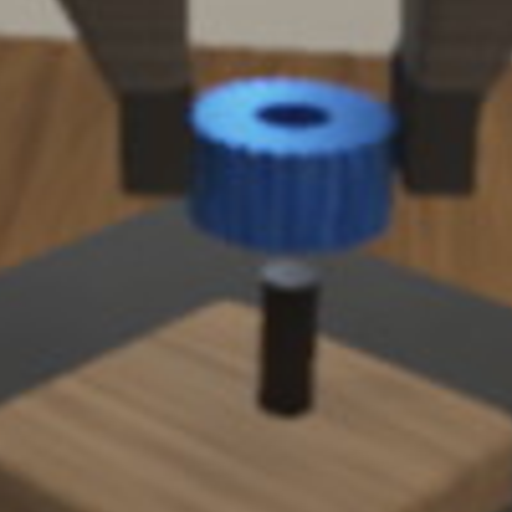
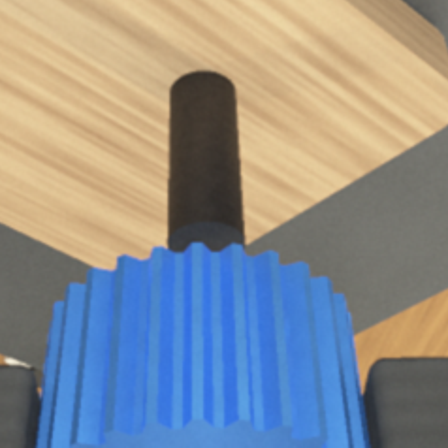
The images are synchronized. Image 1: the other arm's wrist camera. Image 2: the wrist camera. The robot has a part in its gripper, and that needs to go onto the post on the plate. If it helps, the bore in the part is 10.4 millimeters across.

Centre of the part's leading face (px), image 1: (288, 213)
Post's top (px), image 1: (291, 273)
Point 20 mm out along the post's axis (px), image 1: (297, 133)
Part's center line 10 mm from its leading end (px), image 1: (291, 142)
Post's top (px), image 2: (206, 244)
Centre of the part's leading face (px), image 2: (200, 328)
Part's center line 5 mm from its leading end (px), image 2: (201, 384)
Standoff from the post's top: 8.6 mm
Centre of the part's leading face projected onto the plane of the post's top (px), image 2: (199, 244)
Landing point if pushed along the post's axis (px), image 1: (286, 273)
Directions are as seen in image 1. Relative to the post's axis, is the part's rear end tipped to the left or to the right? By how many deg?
0°
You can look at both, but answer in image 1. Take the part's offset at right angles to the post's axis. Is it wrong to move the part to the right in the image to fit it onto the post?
No
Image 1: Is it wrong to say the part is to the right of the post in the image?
Yes
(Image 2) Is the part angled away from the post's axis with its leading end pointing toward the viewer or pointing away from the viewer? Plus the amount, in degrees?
0°
